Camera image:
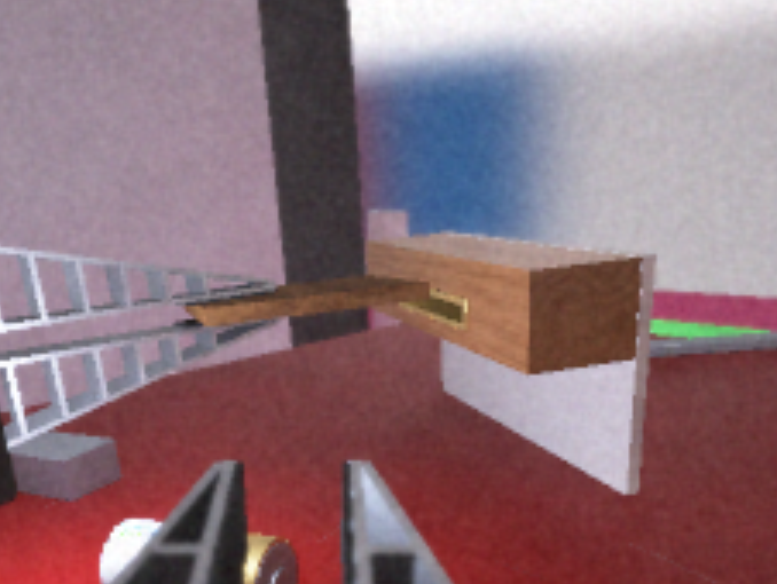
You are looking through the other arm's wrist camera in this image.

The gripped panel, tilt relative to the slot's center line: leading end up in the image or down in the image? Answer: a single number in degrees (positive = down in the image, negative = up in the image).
0.1

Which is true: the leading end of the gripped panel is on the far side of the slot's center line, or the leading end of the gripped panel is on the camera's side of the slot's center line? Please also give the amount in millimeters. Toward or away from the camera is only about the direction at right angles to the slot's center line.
Unclear from this view: probably between 13.0 mm to the camera's side and 4.0 mm to the far side. A closer look or another angle would help.

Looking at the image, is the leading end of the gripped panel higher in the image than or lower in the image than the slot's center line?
Higher

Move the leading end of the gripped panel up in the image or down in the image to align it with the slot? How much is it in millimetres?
8.4 mm down

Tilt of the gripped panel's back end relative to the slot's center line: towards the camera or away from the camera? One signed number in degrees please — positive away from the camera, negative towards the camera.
-1.4

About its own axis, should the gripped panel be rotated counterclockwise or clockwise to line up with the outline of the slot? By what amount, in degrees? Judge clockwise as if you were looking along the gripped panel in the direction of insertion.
2.9° clockwise

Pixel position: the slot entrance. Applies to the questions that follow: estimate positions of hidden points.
(428, 303)

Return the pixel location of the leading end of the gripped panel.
(397, 286)

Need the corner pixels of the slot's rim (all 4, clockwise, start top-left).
(400, 286), (462, 305), (462, 324), (400, 301)

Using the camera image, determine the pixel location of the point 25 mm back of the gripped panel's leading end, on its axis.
(338, 292)

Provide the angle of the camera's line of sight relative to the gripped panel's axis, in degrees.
69.7

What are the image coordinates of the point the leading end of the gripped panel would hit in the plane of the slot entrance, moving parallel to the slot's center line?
(427, 282)
